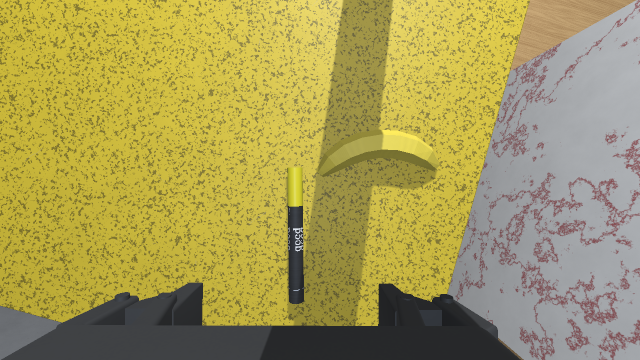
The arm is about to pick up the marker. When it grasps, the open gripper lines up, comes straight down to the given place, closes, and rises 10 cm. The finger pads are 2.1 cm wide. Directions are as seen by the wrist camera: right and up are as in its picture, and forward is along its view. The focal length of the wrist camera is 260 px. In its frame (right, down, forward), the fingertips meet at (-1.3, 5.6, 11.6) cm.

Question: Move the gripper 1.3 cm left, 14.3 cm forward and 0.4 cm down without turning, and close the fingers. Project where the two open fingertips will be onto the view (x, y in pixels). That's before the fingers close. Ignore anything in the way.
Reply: (254, 239) and (333, 240)

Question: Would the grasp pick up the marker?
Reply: No

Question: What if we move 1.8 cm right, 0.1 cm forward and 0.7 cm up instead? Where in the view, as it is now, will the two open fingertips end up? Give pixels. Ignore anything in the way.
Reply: (244, 289) and (417, 290)
